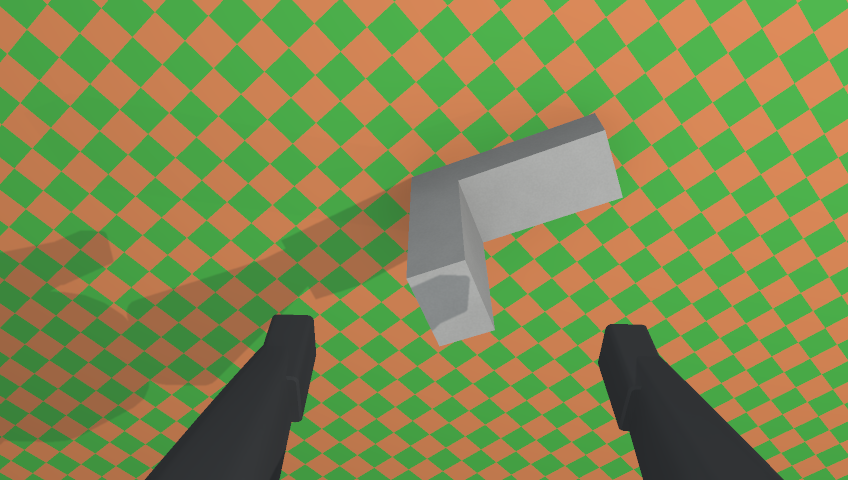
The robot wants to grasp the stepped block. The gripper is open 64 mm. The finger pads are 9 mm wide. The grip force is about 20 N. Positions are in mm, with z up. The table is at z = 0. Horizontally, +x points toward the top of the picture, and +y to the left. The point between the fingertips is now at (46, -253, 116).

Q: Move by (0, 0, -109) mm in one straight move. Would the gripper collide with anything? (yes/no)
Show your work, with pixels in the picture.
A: Path of the gripper's tip: (458, 340) to (447, 146)
Height above the table: 116 mm to 7 mm
After 100 mm, a finger hits the stepped block at (563, 146).
Answer: yes
